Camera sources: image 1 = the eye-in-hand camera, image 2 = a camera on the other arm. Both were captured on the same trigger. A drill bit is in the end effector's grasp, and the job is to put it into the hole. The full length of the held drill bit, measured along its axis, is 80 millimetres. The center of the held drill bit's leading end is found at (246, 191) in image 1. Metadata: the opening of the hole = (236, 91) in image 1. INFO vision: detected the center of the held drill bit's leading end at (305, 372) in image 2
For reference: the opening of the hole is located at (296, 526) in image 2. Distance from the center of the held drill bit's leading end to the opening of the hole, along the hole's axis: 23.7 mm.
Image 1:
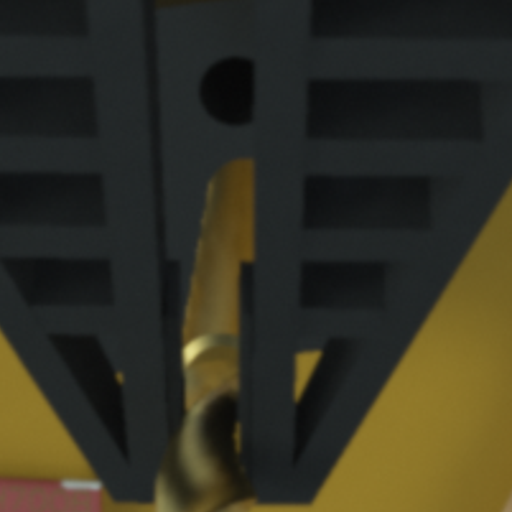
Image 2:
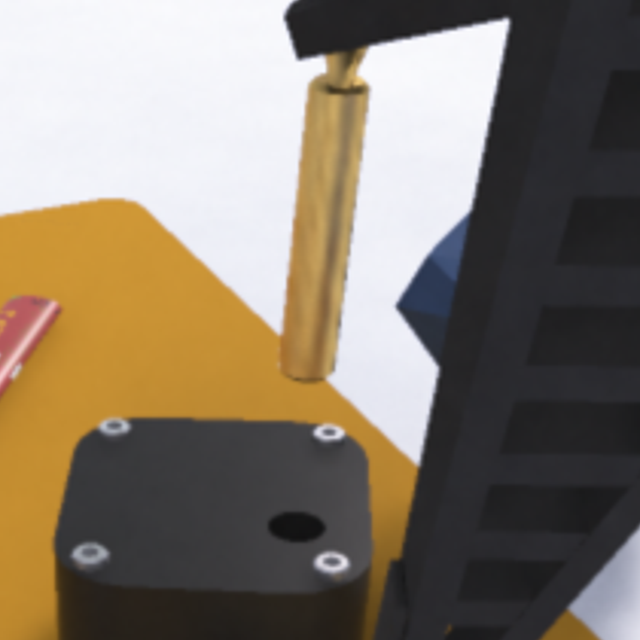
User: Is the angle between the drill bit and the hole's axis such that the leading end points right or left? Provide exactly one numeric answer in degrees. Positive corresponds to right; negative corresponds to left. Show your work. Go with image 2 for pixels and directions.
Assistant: Leading end at (305, 372)
30 mm back along its center line: (333, 132)
If it were straight, that would be at (321, 134)
The difference has a component of 12.4 px right
At about 8.84 px/mm, that's 12.4 / 8.84 = 1.4 mm
Its tail end leans asin(1.4 / 30) = 3° that way, so its leading end points left
Answer: -3
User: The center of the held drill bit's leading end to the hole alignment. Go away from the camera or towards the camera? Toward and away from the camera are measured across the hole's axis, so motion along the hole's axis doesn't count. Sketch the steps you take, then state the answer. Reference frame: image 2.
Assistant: Image 2: leading end at (305, 372), hole at (296, 526)
Image 1: leading end at (246, 191), hole at (236, 91)
Let g be the gap along the axis, d the offset away from image 2's camera, and s the offset to the right in image 2
s ≈ -0.1 mm
In image 2 it looks 19.3 mm out along the axis: 0.85 g + 0.53 d = 19.3
In image 1 it looks 1.5 mm across the axis (right is positive): -0.99 d - 0.16 s = 1.5
Solving: g = 23.6 mm, d = -1.5 mm
Answer: away
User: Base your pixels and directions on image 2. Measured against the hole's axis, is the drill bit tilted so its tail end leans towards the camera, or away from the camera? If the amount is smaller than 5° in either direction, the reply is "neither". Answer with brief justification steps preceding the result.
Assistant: If it were straight, the drill bit would be seen about 63° from end-on
It's seen about 65° from end-on
Its tail end leans 65 - 63 = 2° away from the camera, so its leading end points towards the camera
Answer: neither
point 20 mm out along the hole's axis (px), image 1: (232, 174)
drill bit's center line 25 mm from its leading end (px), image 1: (230, 313)
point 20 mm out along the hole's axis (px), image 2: (305, 393)
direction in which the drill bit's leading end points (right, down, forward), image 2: [-0.02, 0.81, 0.58]
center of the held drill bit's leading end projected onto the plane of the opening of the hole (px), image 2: (295, 532)
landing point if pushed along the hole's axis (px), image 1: (250, 91)
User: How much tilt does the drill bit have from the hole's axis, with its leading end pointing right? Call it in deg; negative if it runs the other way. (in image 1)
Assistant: +2
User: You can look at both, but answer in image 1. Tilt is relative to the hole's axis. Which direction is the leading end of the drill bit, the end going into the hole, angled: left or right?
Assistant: right
